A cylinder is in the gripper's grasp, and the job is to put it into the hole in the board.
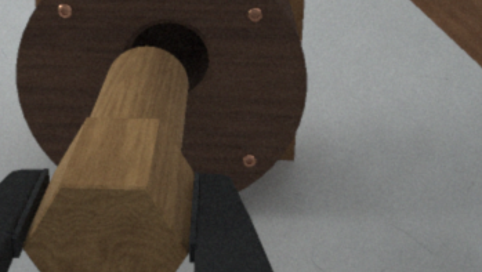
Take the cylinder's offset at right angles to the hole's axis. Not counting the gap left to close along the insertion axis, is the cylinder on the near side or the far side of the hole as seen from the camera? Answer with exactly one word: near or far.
far
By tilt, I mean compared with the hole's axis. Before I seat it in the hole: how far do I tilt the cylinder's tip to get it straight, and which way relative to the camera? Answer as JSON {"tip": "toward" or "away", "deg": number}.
{"tip": "toward", "deg": 2.4}
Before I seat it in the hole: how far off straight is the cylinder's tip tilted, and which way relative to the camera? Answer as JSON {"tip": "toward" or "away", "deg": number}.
{"tip": "away", "deg": 2.4}
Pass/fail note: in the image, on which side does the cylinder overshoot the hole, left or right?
Left
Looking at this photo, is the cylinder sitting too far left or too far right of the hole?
It's sitting too far left.
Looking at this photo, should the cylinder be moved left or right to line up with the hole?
It should be moved right.
